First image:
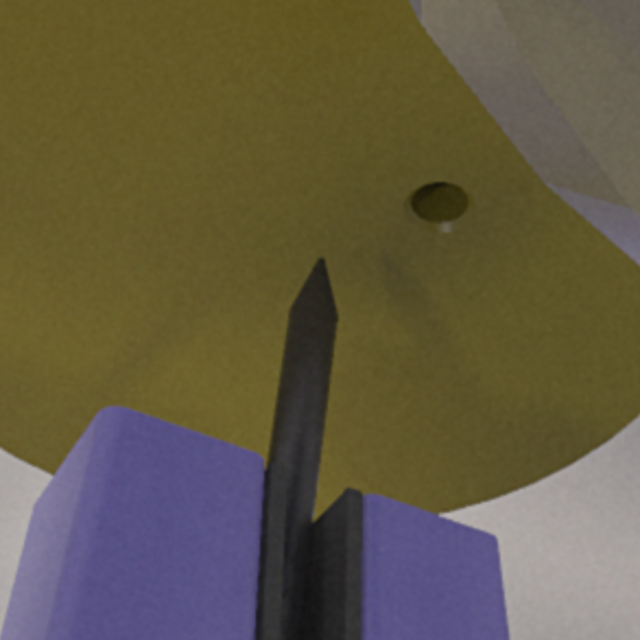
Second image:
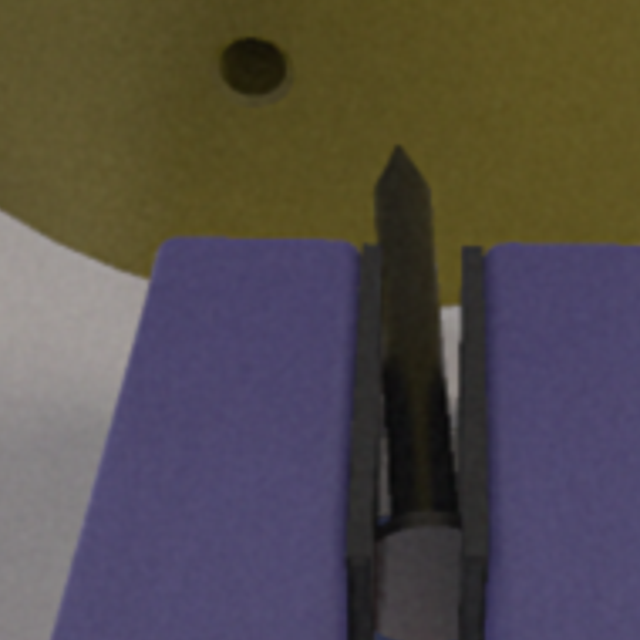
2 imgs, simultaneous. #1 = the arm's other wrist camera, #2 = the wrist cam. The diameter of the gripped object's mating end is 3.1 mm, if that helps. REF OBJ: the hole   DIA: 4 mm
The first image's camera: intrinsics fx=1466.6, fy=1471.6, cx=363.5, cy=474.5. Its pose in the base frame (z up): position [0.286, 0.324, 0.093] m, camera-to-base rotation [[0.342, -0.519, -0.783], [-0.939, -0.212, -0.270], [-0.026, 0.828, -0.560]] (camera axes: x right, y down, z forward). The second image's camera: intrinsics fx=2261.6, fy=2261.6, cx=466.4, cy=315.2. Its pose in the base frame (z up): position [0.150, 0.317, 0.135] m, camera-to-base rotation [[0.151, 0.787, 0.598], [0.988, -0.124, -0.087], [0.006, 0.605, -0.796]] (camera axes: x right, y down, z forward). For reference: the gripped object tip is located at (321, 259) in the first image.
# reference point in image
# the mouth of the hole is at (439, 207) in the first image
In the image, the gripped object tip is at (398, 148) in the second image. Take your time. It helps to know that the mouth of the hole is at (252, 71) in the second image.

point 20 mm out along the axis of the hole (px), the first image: (440, 441)
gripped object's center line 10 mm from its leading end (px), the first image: (304, 381)
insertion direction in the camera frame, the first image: [0.03, -0.83, 0.56]
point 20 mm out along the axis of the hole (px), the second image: (225, 270)
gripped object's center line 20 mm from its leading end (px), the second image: (413, 364)
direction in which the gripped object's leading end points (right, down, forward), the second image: [-0.06, -0.59, 0.81]
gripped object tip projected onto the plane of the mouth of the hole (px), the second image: (401, 67)
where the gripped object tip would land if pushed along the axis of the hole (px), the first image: (326, 163)

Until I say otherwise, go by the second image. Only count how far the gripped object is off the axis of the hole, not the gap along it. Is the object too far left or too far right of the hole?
right

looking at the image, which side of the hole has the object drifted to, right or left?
right

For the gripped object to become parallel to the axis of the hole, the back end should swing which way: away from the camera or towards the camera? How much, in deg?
1° away

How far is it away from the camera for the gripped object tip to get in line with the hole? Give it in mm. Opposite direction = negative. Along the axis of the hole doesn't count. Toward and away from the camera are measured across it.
1

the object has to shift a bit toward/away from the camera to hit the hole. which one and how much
away, 1 mm

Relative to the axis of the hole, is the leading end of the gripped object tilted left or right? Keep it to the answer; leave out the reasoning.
left

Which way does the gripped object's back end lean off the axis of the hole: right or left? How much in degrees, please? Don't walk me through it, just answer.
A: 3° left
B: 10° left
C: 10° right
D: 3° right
D

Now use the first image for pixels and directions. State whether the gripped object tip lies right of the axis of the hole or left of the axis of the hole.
left

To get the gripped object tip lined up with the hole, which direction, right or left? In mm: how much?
8 mm right
